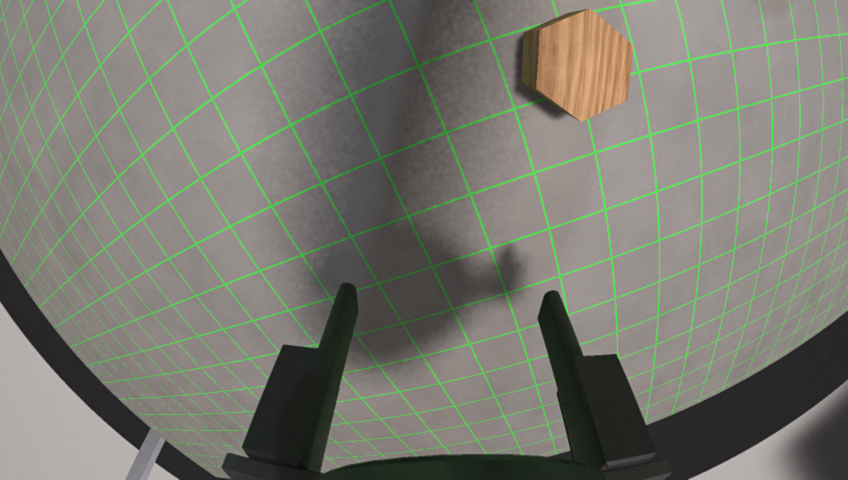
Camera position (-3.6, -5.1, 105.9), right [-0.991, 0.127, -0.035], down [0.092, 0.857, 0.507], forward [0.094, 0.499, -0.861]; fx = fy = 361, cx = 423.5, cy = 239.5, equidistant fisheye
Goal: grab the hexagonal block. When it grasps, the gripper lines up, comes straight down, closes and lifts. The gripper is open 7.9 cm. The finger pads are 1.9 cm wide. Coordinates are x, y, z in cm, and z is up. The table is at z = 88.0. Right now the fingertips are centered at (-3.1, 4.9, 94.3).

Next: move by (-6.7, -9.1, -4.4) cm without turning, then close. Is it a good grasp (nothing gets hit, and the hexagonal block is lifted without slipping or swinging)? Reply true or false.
true

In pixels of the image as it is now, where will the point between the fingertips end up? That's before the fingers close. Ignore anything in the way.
(575, 60)

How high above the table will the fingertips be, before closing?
1.9 cm

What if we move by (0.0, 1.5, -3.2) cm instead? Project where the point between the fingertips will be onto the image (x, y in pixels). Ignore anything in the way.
(451, 286)
